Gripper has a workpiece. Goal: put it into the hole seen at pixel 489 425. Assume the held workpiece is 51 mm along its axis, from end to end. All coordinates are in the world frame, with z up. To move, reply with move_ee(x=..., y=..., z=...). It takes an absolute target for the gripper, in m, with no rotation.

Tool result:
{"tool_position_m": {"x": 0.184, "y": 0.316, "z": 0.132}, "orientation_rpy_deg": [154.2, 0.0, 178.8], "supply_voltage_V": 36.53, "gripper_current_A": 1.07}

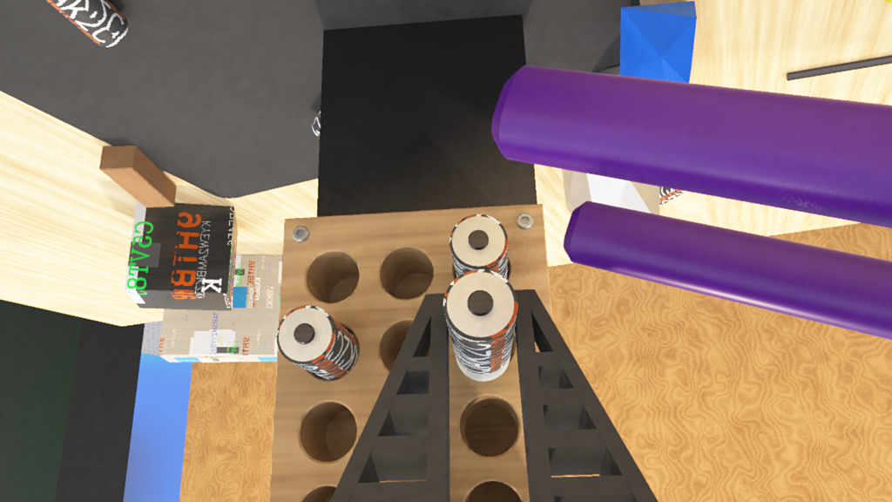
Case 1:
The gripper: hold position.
move_ee(x=0.184, y=0.316, z=0.132)
